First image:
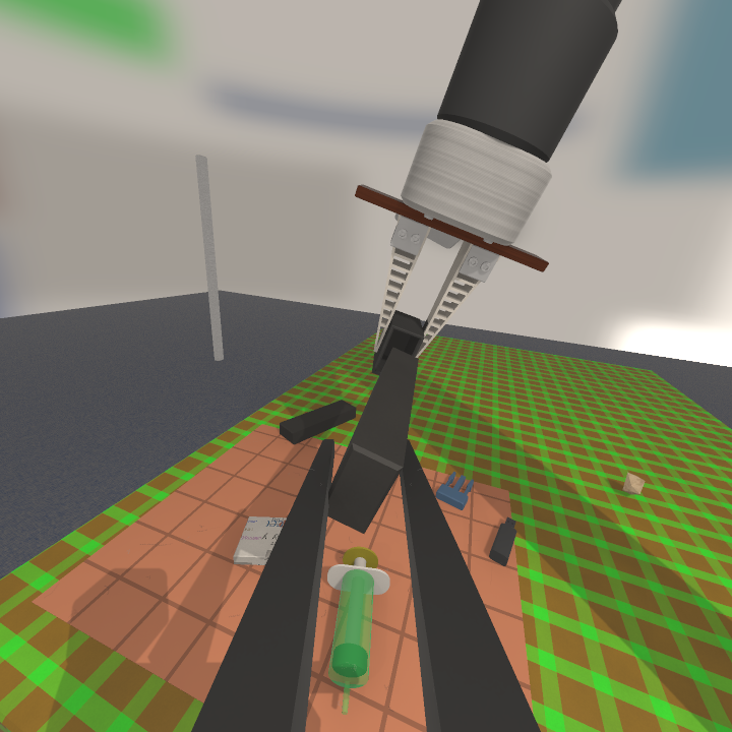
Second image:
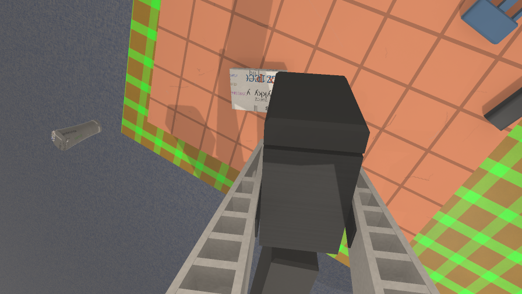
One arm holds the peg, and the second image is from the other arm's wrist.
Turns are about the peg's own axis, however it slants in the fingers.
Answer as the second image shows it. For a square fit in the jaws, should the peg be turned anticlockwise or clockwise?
clockwise
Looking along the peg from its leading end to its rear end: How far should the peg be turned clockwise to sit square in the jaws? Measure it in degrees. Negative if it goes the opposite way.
+23
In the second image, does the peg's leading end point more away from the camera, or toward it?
toward
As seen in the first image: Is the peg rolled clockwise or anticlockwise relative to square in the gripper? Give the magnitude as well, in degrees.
clockwise, 23°
